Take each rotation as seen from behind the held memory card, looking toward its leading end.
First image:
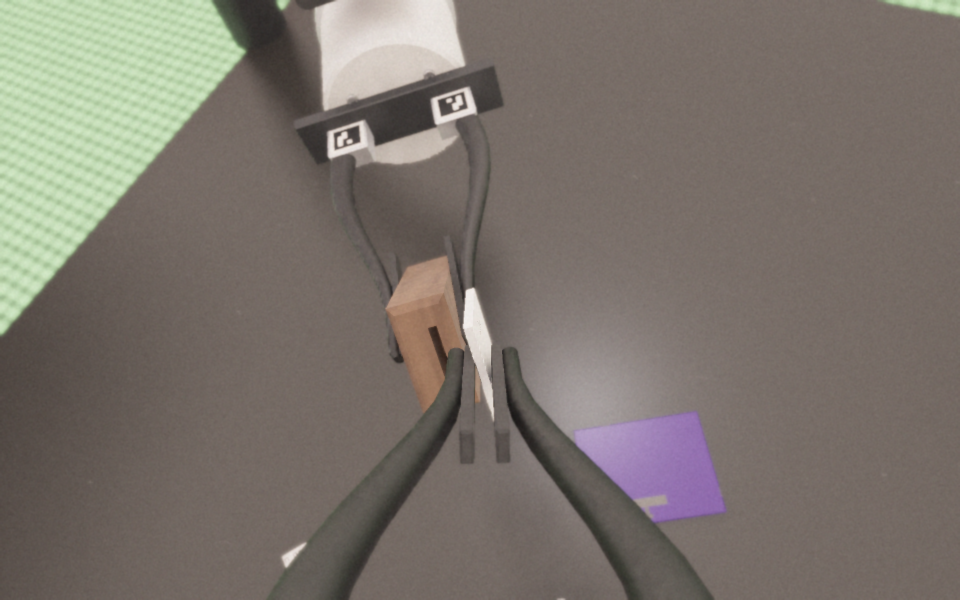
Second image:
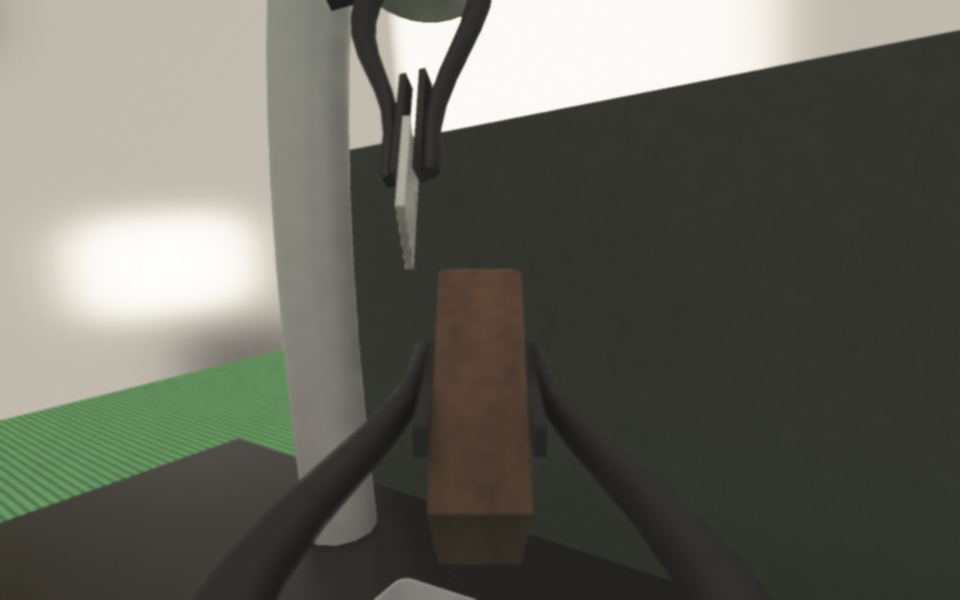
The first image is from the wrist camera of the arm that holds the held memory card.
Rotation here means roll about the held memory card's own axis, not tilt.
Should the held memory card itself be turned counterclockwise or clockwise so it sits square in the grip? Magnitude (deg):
15.7 deg clockwise

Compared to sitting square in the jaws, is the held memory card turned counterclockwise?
Yes
